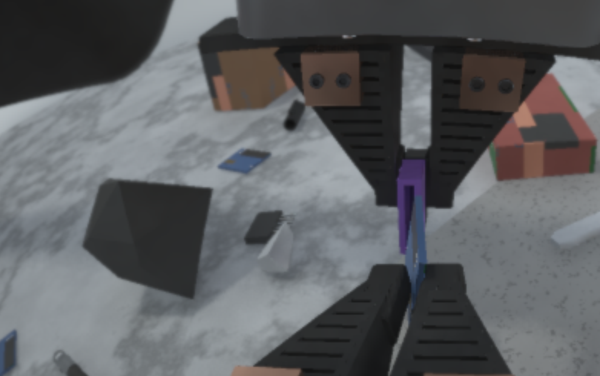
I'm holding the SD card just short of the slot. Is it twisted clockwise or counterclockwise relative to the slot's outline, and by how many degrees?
Clockwise, 9 degrees.

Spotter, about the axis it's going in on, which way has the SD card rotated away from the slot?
Clockwise

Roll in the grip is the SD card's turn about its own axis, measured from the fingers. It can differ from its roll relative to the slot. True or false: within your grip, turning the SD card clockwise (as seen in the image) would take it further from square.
True

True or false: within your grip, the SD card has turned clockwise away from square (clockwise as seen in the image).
True

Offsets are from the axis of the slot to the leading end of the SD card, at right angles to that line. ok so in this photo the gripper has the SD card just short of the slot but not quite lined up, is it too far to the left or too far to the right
too far to the right

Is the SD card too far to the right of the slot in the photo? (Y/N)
Y

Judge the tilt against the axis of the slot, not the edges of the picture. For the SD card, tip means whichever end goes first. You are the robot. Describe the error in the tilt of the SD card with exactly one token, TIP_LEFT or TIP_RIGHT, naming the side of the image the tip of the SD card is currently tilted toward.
TIP_LEFT

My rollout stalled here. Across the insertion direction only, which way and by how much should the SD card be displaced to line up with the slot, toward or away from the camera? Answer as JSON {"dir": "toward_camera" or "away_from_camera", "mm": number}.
{"dir": "away_from_camera", "mm": 4.0}
